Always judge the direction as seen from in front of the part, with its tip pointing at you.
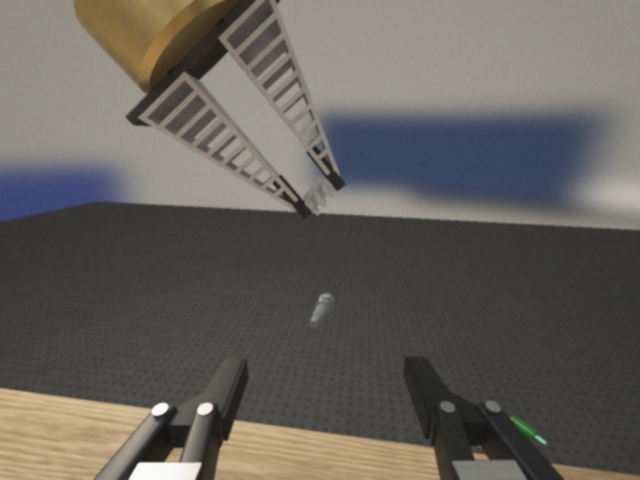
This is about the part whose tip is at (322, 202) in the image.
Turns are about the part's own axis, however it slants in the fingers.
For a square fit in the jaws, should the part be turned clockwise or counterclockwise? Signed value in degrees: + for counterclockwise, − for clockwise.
-11.1
